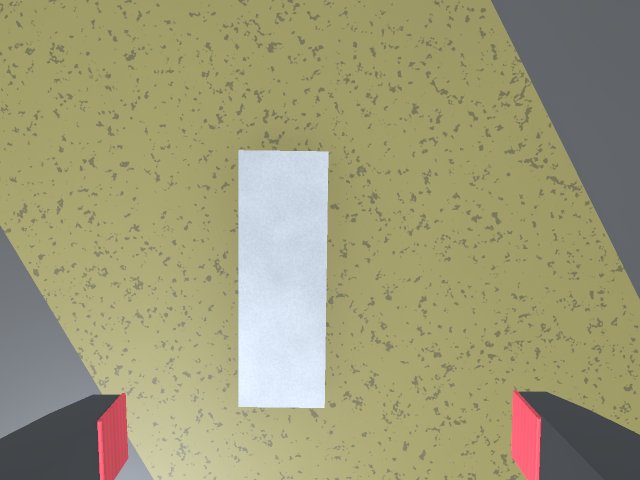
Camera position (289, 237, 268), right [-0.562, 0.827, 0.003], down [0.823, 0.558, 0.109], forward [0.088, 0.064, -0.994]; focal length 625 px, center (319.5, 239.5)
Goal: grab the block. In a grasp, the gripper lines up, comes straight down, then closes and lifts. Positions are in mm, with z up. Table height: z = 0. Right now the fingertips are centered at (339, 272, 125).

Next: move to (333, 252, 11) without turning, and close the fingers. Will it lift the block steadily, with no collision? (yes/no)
yes

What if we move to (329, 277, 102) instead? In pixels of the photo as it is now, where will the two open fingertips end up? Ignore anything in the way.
(189, 376) and (525, 374)

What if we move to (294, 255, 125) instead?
(171, 233) and (568, 231)

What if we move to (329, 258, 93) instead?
(138, 327) and (459, 325)

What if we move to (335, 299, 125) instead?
(232, 474) and (613, 471)
